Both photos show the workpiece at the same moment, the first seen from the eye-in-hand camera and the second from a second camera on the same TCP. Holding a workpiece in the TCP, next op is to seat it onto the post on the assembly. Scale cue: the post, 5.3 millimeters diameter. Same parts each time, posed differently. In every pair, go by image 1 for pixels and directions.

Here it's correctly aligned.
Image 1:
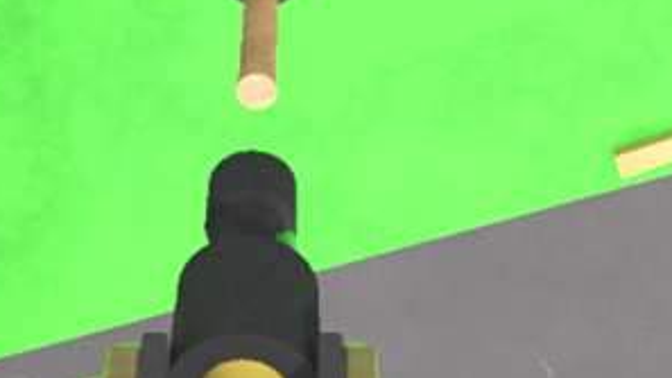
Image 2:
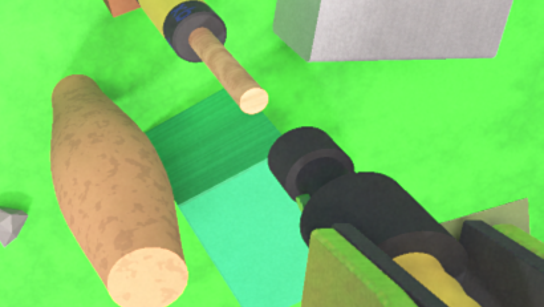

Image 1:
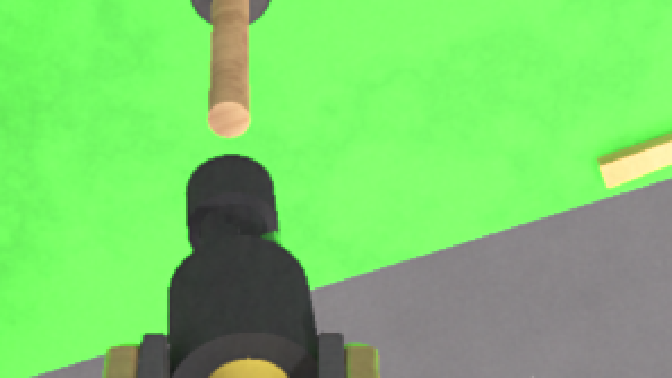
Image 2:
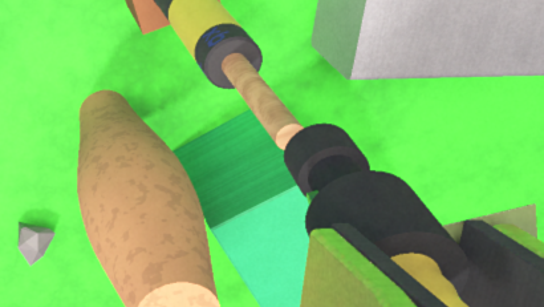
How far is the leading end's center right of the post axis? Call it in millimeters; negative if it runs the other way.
+0.2

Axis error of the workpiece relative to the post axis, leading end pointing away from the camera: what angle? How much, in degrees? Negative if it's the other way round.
+1
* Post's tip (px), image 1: (228, 119)
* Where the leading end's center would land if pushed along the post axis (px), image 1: (230, 140)
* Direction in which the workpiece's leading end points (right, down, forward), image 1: [-0.09, -0.49, 0.87]

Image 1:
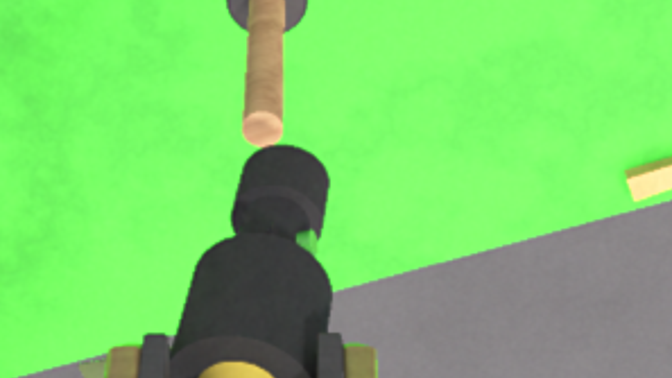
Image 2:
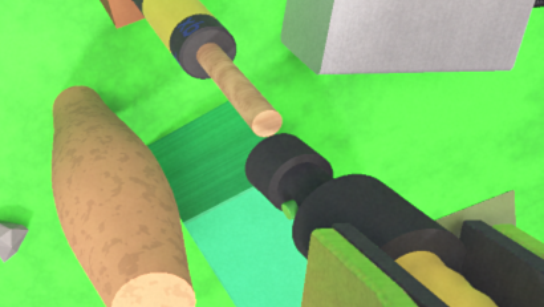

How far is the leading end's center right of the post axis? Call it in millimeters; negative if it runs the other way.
+3.0

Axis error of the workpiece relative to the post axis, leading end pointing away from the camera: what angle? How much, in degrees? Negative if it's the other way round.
-2
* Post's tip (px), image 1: (262, 129)
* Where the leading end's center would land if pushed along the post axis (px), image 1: (286, 123)
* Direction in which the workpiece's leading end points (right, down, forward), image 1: [0.12, -0.53, 0.84]

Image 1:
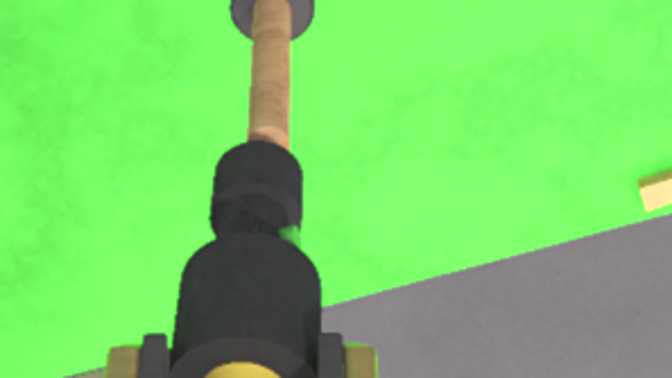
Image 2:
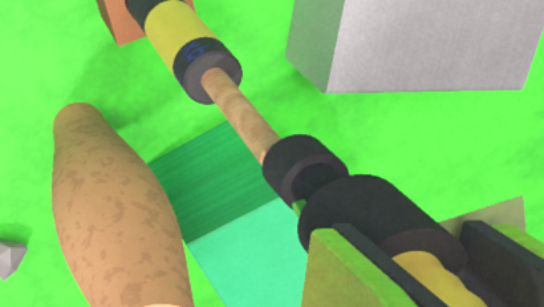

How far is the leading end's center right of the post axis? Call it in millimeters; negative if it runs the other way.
-1.0

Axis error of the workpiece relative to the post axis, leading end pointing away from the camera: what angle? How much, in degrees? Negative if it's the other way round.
-3
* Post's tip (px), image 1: (268, 144)
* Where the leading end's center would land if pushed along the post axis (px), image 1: (259, 154)
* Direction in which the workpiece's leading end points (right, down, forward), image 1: [0.02, -0.55, 0.84]

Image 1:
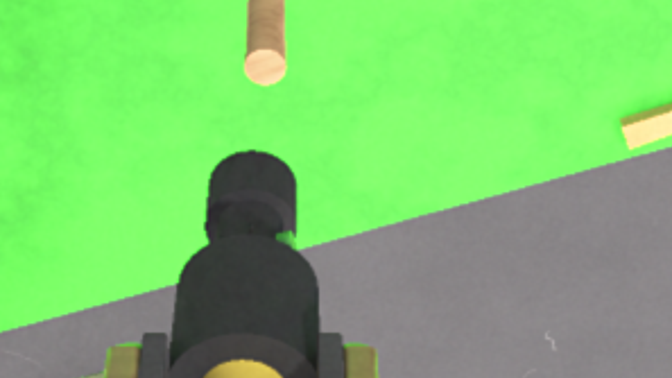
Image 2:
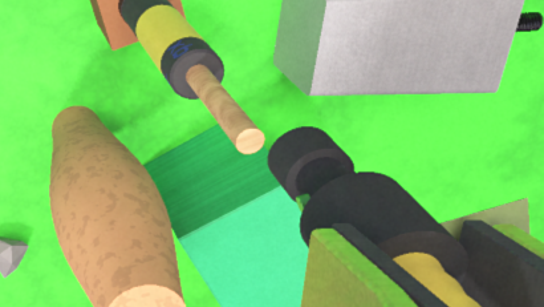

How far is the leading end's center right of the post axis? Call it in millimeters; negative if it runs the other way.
-1.2

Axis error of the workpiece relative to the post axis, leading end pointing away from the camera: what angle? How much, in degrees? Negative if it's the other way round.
+1
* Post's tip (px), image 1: (265, 67)
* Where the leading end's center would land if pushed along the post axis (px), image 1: (254, 105)
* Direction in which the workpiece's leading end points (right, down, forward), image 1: [0.00, -0.51, 0.86]
